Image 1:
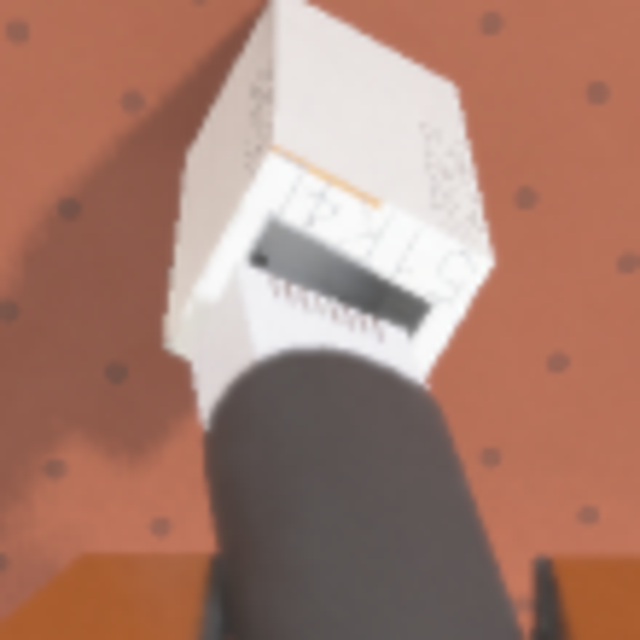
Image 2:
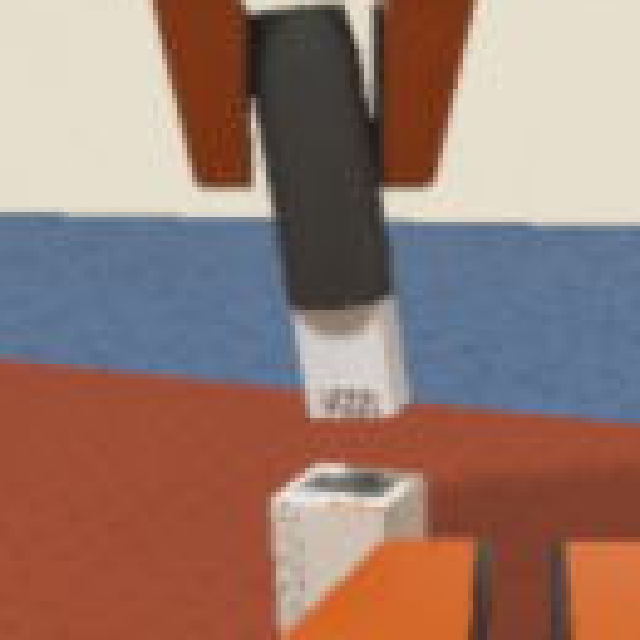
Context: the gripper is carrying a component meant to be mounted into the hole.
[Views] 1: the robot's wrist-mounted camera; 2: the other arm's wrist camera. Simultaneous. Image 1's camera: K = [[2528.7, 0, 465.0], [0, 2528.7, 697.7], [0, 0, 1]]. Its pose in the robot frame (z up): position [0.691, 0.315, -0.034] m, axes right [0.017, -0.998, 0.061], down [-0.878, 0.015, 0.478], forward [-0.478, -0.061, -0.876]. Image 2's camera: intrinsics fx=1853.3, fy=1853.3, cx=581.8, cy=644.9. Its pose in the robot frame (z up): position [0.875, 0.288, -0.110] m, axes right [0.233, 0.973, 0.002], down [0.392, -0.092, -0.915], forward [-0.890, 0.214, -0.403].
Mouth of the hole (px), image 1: [327, 306]
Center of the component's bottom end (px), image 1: [298, 341]
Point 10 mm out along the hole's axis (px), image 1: [329, 361]
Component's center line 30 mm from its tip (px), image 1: [360, 576]
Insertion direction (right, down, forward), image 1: [-0.06, -0.48, 0.88]
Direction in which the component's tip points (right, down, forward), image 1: [-0.16, -0.52, 0.84]
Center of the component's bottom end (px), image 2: [360, 411]
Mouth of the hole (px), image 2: [348, 485]
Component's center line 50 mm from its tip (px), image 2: [297, 18]
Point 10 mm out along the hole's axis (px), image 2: [345, 414]
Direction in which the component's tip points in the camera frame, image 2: [0.11, 0.92, 0.37]
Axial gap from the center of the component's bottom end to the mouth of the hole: 11 mm
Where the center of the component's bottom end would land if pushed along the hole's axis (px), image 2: [364, 487]
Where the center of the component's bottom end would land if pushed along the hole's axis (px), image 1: [298, 282]
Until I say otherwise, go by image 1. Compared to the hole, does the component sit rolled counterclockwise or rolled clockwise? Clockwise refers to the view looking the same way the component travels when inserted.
Counterclockwise
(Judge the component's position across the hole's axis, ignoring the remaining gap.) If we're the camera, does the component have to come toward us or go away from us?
away from us
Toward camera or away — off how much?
2 mm toward the camera.
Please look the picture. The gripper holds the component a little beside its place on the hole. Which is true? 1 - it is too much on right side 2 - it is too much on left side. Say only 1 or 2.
2
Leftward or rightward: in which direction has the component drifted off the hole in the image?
Leftward
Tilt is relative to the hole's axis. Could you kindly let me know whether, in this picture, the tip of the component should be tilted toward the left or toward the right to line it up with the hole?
The tip should be tilted toward the right.
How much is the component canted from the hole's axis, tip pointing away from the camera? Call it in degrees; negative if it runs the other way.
-3
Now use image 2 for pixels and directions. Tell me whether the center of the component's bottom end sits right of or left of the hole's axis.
Right
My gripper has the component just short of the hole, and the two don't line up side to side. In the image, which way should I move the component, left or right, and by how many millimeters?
Left, 2 mm
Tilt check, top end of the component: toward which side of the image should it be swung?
Right
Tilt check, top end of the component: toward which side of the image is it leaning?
Left
